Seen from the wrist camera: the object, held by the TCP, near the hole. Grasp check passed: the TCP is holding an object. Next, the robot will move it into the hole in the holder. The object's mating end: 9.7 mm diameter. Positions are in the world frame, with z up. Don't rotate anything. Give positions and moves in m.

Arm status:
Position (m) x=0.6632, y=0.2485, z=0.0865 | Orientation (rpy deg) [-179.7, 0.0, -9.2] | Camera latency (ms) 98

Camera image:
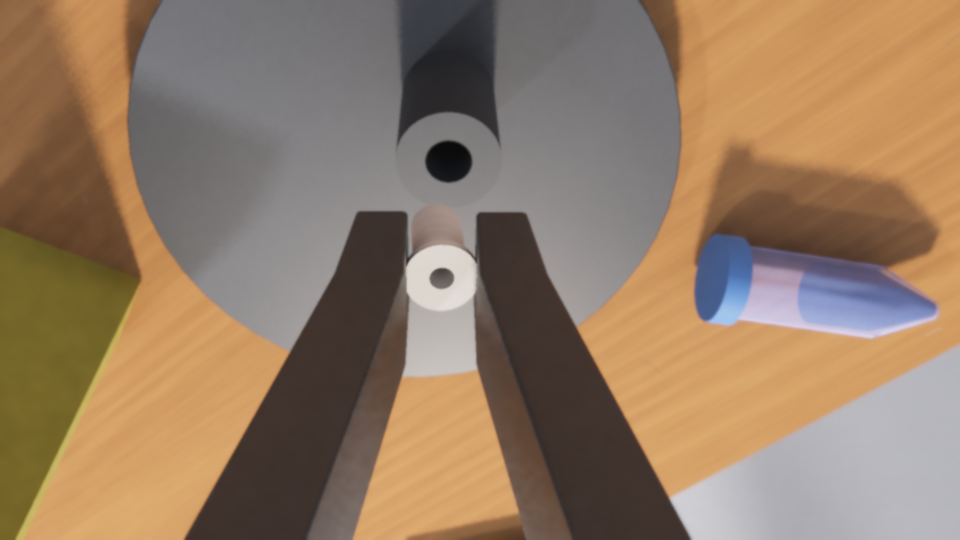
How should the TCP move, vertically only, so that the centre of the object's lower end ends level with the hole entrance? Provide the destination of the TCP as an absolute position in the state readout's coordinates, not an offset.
x=0.6632, y=0.2485, z=0.0613
